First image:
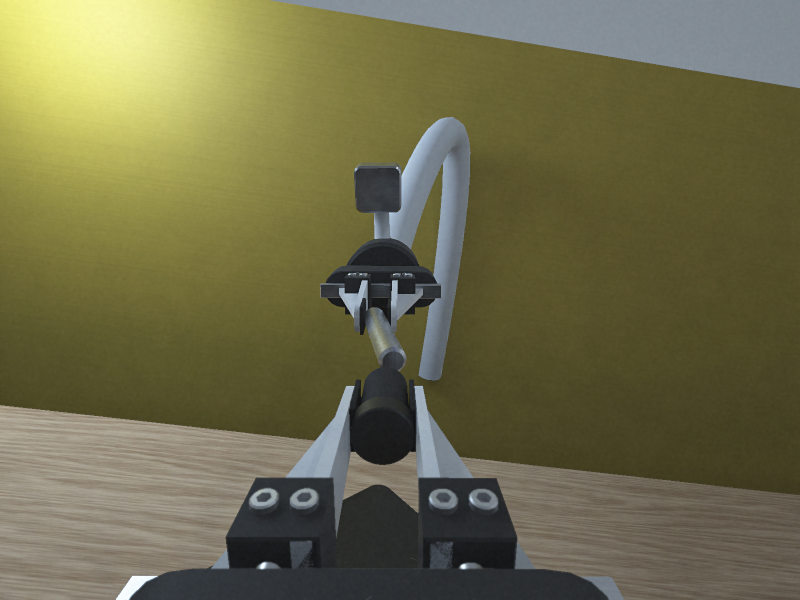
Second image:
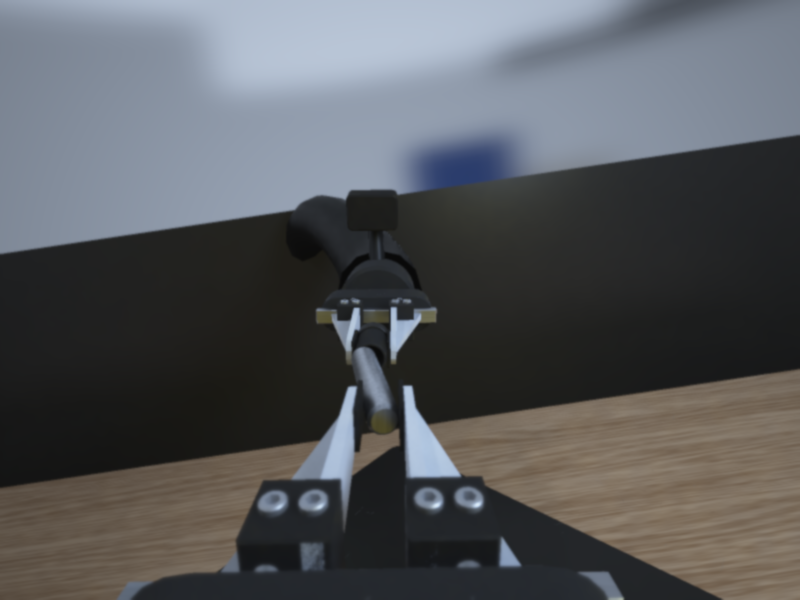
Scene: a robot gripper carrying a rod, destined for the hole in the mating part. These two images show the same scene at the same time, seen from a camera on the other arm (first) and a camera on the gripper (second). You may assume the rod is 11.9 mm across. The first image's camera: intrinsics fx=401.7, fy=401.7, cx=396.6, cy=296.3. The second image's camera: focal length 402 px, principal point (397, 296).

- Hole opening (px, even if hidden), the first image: (385, 387)
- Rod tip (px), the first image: (393, 361)
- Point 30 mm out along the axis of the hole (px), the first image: (387, 357)
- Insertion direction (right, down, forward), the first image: [0.00, 0.23, -0.97]
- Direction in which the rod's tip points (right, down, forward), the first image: [0.18, 0.25, -0.95]
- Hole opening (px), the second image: (370, 358)
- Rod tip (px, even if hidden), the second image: (363, 357)
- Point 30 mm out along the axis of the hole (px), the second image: (366, 383)
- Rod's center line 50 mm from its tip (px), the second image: (378, 404)
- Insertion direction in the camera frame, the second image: [-0.01, -0.22, 0.97]
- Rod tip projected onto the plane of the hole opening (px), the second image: (364, 348)
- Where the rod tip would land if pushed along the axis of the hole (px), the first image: (392, 374)
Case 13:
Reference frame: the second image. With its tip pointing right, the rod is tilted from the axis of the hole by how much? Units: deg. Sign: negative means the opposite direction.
-10
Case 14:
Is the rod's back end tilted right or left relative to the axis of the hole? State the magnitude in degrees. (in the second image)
Right, 10°
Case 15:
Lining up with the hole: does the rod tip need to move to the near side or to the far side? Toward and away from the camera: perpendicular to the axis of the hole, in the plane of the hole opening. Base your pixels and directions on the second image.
Far side
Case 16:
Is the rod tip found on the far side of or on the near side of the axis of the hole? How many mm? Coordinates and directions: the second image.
Near side, 5 mm
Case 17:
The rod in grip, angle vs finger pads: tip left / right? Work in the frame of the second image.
Left
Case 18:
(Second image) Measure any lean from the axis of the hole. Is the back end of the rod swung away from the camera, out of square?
No
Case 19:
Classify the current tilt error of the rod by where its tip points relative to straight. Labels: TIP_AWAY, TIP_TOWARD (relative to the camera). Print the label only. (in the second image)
TIP_AWAY
